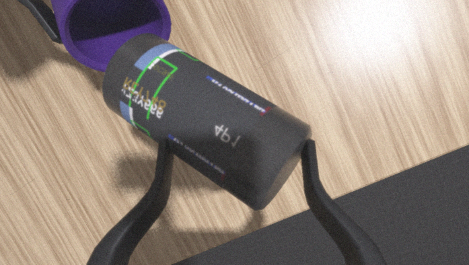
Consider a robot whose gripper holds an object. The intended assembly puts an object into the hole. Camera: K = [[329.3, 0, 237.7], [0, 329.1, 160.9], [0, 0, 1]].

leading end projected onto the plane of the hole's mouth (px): (123, 44)
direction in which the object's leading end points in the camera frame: [-0.81, -0.54, 0.25]
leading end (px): (134, 73)

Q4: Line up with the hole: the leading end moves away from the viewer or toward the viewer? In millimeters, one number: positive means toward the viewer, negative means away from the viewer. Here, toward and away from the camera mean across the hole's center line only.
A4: 7
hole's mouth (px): (119, 33)
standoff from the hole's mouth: 20 mm
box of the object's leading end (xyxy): [102, 35, 162, 108]

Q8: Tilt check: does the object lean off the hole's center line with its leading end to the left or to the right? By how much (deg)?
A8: left, 29.9°
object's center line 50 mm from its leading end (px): (221, 129)
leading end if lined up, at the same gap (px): (131, 62)

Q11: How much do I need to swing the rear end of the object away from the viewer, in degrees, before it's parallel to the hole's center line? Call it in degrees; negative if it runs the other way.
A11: -0.4
